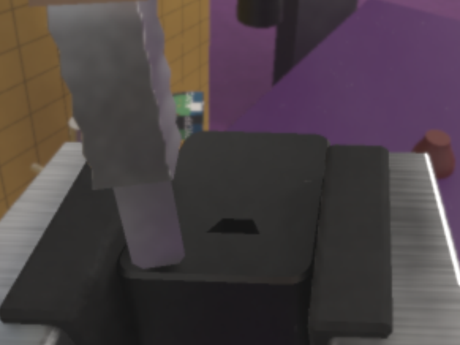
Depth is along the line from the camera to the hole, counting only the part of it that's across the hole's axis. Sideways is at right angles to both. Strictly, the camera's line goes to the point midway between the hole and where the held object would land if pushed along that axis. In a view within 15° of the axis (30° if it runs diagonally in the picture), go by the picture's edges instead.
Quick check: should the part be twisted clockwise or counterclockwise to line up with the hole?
clockwise
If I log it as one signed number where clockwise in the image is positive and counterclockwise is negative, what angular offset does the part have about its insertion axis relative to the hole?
-13°
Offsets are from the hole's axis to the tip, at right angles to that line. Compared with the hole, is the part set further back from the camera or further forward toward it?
Further forward
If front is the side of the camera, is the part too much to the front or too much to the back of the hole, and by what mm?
Too much to the front, 2.0 mm.
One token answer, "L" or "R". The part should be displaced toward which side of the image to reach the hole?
R
